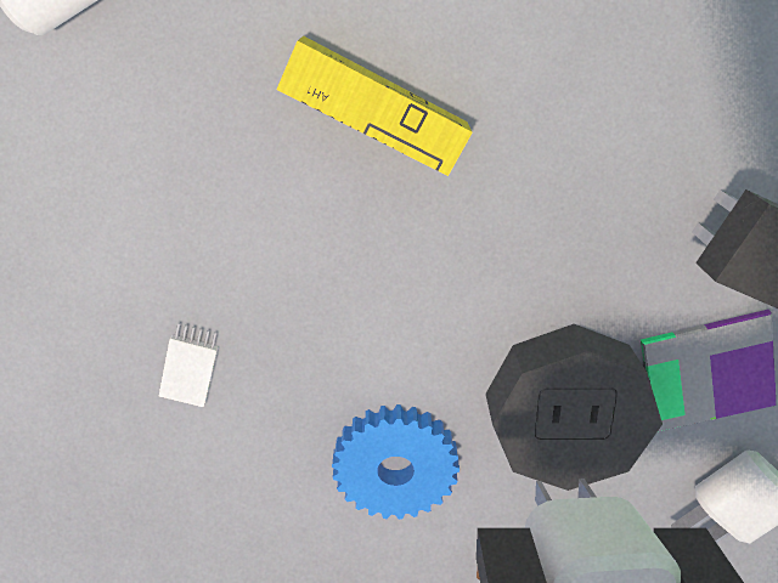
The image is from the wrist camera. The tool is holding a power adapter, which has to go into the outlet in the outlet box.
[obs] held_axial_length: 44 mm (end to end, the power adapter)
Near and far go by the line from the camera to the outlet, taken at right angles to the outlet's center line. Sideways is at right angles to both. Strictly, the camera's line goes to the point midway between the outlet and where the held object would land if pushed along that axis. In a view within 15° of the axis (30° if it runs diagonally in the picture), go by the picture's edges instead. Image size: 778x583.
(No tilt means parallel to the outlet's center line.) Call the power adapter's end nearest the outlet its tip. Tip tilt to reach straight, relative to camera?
8° toward the camera.
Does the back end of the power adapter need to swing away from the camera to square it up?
Yes
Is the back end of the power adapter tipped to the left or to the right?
right
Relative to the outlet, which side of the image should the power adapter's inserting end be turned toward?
Right
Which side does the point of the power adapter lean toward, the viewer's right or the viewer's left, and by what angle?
The viewer's left, 8°
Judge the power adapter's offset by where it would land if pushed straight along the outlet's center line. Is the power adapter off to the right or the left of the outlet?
It's off to the left.
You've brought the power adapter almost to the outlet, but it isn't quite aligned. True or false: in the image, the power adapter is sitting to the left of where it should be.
True
